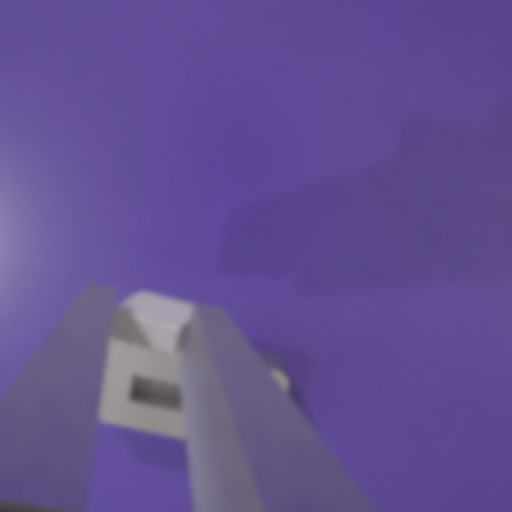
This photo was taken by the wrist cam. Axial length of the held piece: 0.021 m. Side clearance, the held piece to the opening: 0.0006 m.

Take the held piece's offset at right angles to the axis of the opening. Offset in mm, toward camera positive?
27.8 mm
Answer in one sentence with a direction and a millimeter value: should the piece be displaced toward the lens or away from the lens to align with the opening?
It should be displaced 27.8 mm away from the lens.
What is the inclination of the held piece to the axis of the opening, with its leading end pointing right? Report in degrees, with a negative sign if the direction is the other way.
11
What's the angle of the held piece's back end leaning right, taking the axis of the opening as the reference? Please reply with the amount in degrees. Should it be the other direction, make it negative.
-11
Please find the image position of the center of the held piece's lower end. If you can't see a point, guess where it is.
(169, 311)
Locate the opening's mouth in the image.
(160, 395)
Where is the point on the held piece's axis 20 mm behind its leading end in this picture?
(143, 332)
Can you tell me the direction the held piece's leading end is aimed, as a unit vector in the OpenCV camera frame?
[0.19, -0.15, 0.97]
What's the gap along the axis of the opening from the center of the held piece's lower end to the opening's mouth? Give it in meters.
0.0199 m
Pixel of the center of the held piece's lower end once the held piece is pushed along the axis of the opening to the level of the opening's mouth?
(175, 292)
